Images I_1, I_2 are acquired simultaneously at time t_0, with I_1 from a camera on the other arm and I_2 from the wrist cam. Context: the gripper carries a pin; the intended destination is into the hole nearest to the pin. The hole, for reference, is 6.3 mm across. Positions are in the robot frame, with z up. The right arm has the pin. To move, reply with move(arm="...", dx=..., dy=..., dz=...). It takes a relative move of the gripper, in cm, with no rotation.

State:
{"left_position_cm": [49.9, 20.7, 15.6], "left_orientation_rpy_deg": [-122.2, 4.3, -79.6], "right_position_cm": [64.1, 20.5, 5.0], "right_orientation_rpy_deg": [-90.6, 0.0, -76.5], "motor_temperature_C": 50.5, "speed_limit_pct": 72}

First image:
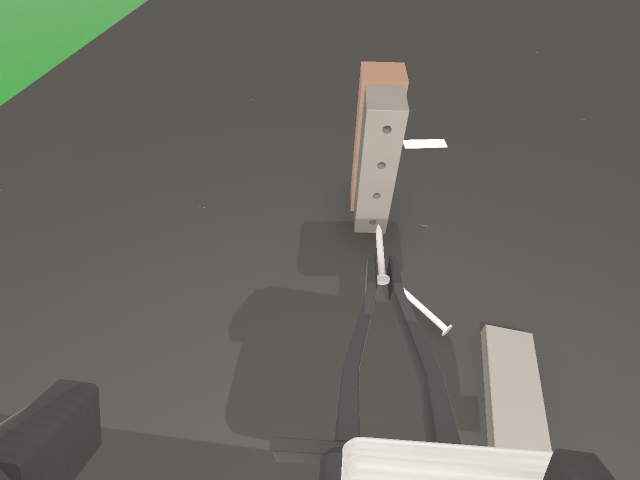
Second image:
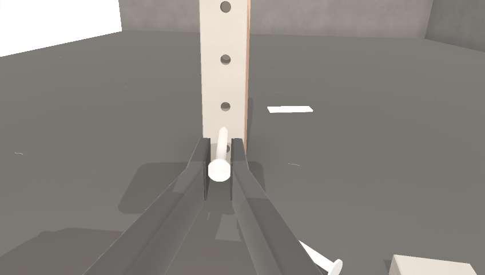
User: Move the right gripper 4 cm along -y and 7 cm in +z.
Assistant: move(arm="right", dx=0.0, dy=-4.0, dz=7.0)
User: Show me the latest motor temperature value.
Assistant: 50.5 C
